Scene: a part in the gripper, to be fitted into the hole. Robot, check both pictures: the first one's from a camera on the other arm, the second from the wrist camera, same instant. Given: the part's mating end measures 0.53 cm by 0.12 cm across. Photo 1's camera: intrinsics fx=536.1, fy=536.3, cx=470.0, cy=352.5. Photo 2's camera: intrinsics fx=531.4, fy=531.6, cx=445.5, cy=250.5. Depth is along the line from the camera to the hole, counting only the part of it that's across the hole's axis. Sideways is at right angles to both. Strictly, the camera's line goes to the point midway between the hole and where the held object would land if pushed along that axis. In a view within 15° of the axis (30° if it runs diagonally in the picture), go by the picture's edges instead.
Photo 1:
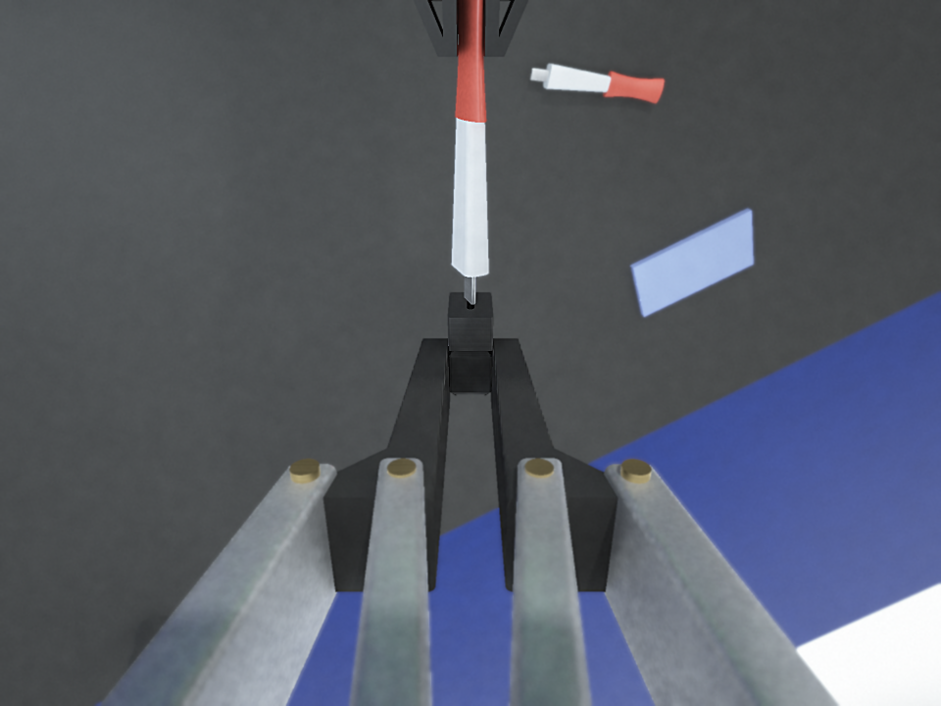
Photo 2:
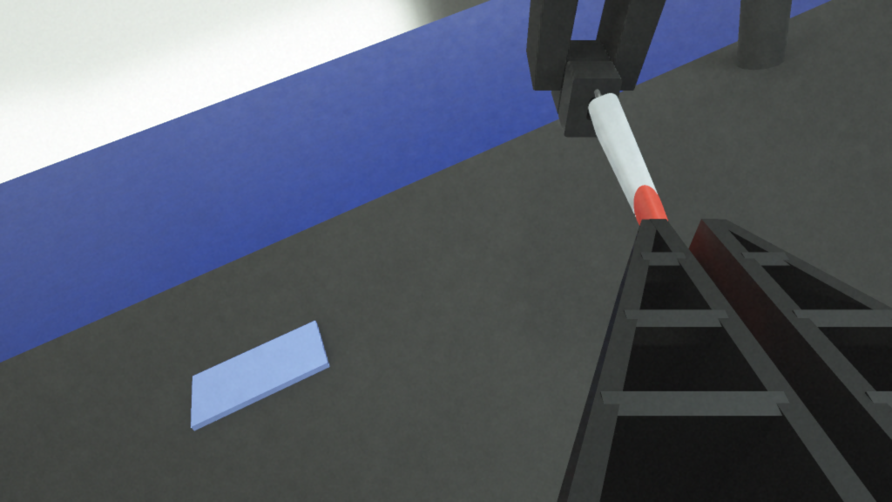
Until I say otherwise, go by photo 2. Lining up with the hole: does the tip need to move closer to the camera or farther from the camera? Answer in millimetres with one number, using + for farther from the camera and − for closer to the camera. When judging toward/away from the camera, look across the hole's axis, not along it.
3

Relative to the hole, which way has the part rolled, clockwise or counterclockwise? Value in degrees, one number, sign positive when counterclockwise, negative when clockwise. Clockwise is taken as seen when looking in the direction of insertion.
25

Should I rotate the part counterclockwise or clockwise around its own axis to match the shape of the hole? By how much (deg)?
Clockwise, 25 degrees

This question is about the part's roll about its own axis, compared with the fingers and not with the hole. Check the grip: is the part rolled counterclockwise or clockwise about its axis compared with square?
Counterclockwise

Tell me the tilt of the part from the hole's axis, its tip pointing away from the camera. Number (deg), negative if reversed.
1

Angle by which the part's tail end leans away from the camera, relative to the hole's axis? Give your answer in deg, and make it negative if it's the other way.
-1

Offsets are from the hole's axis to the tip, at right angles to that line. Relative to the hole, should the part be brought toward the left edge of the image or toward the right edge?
It should be brought toward the left edge.
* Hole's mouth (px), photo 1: [470, 304]
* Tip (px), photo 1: [469, 300]
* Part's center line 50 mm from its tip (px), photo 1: [470, 72]
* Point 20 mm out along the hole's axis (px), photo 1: [470, 227]
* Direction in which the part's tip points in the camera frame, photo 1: [0.00, 0.86, 0.51]
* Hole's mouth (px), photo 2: [592, 108]
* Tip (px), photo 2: [598, 98]
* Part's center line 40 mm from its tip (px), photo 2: [646, 205]
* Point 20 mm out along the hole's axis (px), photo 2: [610, 155]
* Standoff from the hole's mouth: 3 mm
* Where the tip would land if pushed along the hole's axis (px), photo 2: [596, 92]
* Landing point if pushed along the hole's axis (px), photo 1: [469, 311]
